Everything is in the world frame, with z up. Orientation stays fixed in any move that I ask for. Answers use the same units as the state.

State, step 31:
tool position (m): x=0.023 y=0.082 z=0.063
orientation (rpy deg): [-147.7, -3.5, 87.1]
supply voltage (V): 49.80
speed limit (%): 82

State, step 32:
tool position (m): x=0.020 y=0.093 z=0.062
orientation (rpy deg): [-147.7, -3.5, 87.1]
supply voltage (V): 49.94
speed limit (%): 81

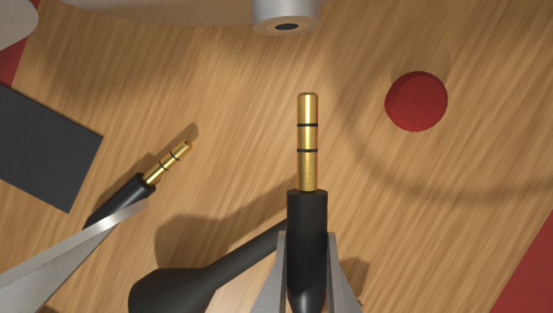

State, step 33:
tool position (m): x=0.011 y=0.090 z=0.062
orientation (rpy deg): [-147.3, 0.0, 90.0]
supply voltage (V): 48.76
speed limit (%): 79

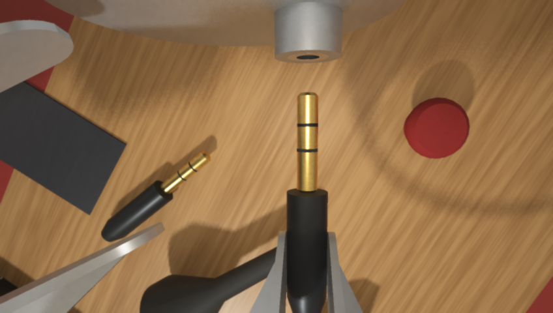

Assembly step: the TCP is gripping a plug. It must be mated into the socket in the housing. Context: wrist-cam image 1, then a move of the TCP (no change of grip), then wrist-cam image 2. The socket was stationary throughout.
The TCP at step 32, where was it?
x=0.020 y=0.093 z=0.062
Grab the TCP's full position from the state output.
x=0.011 y=0.090 z=0.062
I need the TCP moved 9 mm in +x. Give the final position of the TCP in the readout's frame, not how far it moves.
x=0.020 y=0.090 z=0.062
